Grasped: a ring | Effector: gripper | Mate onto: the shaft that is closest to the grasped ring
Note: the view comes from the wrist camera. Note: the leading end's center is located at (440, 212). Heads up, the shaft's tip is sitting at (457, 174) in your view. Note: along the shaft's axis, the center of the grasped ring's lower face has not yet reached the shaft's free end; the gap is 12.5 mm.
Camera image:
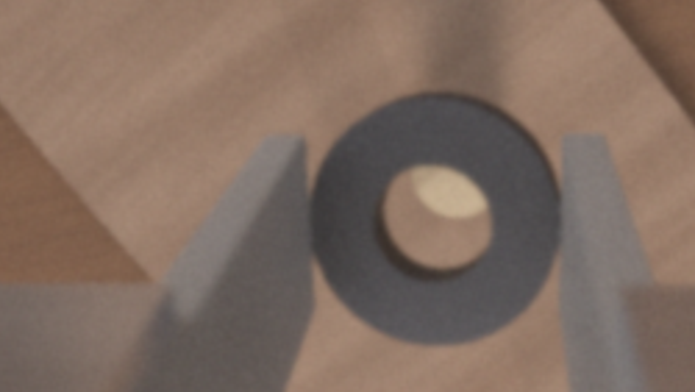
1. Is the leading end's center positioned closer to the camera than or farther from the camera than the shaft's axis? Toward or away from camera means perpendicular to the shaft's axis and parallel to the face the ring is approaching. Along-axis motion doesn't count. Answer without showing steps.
farther
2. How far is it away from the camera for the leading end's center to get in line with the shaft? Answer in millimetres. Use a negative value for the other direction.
-1.4
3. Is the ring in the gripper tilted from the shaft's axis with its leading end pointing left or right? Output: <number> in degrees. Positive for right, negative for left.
6
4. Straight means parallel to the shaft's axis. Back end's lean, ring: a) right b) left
b
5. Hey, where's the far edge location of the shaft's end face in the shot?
(446, 215)
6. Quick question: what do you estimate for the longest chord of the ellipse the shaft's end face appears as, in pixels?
90 px
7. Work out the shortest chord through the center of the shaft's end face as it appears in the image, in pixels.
86 px
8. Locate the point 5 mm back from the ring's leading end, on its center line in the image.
(433, 222)
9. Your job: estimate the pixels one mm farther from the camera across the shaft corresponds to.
7.9
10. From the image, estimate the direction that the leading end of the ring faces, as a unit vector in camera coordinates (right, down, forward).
[0.11, -0.24, 0.96]
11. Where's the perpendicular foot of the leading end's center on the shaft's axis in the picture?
(450, 202)
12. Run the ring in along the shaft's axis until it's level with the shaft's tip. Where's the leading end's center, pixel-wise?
(448, 183)
